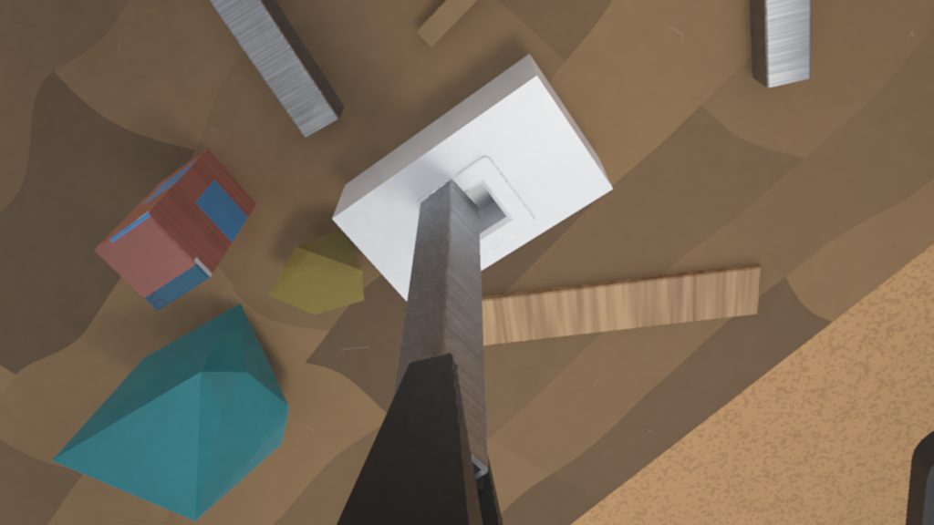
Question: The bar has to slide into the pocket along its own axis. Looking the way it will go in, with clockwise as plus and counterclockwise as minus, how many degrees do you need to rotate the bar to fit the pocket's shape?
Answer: +4°
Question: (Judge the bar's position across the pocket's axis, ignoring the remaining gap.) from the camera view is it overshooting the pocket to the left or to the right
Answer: to the left
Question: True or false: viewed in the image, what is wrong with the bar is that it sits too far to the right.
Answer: False
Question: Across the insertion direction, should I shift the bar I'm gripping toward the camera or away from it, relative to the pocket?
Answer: I should shift it away from the camera.
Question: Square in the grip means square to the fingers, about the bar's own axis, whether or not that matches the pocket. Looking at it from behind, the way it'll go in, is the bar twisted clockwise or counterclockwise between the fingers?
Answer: counterclockwise
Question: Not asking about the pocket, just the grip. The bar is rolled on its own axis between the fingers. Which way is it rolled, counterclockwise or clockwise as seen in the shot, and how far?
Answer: Counterclockwise, 24°
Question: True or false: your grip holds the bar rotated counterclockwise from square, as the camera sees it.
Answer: True
